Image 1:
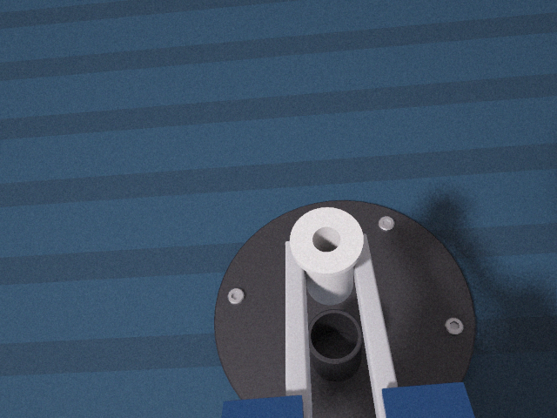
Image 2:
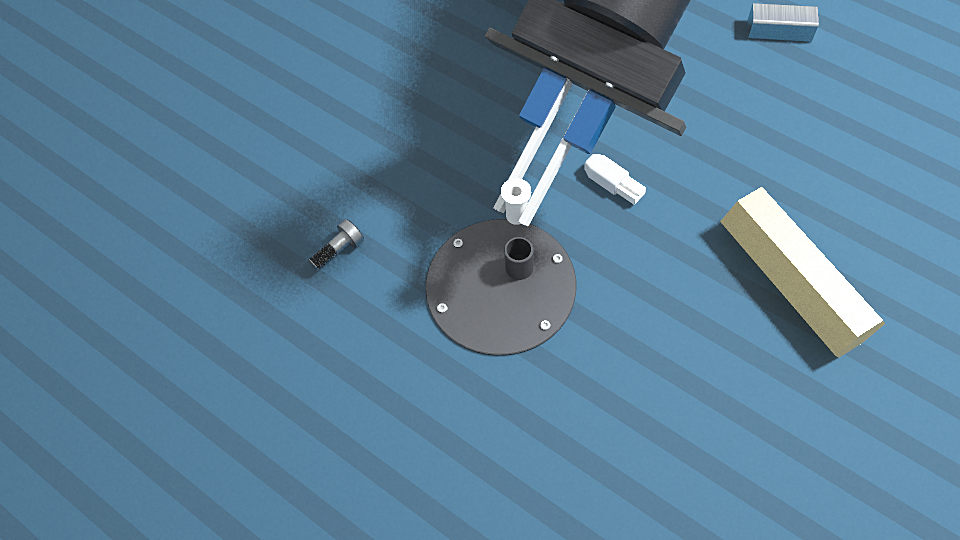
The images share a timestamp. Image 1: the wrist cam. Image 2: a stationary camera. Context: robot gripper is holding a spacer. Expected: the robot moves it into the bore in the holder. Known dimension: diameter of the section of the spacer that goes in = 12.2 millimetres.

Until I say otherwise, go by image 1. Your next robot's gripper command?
It's lined up and straight, so push it straight in.
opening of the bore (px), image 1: x=334, y=335
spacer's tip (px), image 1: x=329, y=282
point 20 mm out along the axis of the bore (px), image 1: x=332, y=314
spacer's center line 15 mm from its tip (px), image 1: x=327, y=258
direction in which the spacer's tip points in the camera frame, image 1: [0.10, 0.49, 0.87]
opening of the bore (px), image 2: x=518, y=249
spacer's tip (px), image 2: x=516, y=215
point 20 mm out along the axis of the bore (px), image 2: x=518, y=233
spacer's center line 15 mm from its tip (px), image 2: x=516, y=201
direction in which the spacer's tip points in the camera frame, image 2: [0.05, 0.45, 0.89]
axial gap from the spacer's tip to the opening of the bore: 42 mm
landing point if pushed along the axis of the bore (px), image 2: x=518, y=250
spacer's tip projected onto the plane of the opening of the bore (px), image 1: x=333, y=332
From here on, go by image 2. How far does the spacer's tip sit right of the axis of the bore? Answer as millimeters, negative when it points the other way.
0
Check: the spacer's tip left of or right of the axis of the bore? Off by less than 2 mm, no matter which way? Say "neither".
neither
